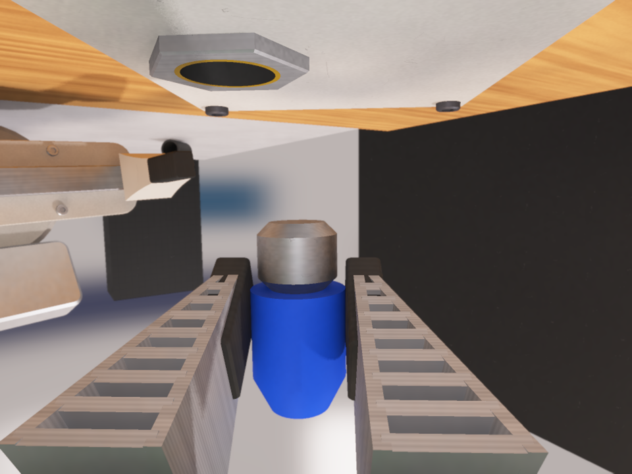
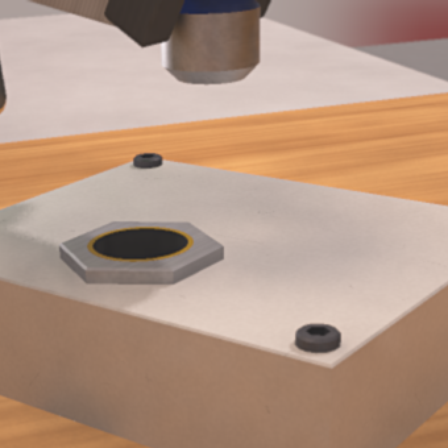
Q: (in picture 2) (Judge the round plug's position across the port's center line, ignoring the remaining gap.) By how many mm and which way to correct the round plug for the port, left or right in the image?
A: 13.4 mm left
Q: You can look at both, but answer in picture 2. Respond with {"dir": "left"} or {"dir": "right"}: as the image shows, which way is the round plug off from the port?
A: {"dir": "right"}
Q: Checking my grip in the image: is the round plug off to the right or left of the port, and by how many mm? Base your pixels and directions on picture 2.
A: Right, 13.4 mm
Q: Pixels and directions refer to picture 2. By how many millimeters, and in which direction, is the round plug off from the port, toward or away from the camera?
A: 4.1 mm away from the camera
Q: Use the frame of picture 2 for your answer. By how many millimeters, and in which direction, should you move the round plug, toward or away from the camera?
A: 4.1 mm toward the camera
